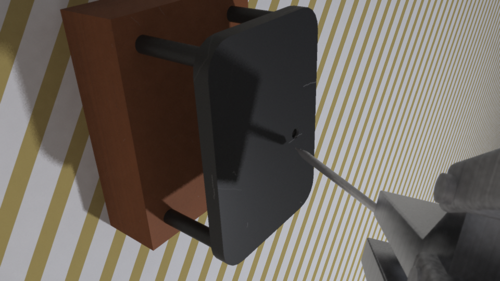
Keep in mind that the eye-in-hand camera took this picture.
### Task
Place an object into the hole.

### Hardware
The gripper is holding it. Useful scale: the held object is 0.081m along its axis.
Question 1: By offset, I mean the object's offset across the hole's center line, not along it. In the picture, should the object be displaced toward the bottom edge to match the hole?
No

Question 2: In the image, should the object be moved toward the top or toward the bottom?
Top

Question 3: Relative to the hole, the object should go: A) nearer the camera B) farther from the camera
B

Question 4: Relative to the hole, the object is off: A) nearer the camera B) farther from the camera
A

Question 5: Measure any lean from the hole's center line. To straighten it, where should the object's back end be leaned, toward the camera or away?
It should be leaned toward the camera.

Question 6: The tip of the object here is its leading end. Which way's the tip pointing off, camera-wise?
Toward the camera.

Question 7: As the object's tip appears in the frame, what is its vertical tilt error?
Tip tilted up

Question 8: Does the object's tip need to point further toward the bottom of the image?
Yes
